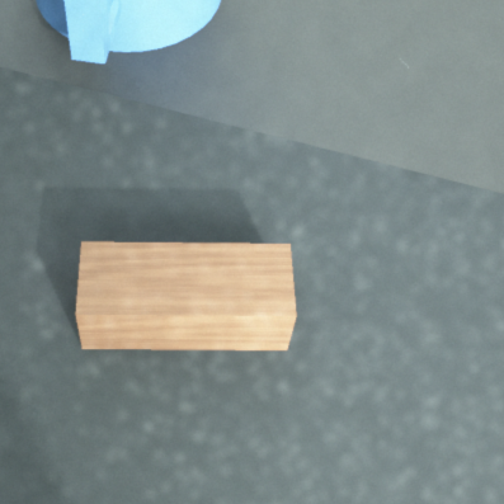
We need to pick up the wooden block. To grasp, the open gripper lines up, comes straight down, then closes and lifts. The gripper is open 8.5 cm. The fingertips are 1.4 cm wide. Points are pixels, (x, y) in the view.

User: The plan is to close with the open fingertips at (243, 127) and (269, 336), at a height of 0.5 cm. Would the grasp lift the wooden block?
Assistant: No
